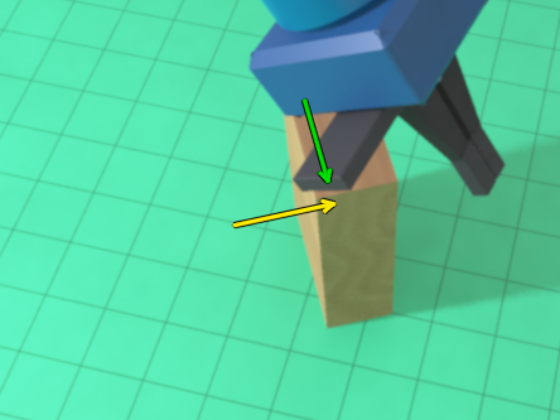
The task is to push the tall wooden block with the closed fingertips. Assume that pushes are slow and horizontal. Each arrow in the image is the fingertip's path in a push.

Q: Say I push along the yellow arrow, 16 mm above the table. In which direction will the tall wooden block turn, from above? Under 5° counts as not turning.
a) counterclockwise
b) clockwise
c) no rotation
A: b
